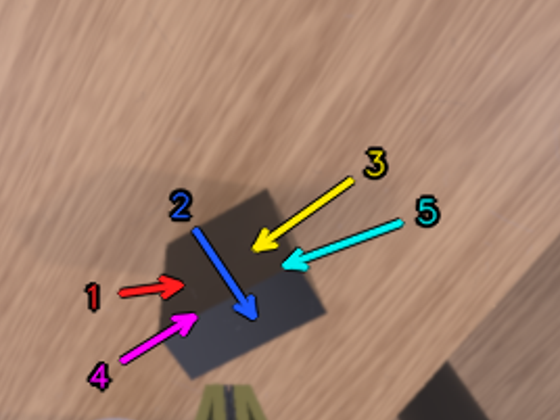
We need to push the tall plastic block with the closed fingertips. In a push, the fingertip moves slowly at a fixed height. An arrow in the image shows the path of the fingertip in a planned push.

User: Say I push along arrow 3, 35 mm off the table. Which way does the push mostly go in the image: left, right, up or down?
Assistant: left

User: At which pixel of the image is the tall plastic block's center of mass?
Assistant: [233, 273]

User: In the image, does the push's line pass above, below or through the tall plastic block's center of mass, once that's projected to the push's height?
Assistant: Through it

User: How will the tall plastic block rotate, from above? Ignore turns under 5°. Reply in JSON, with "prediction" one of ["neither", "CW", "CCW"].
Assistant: {"prediction": "neither"}
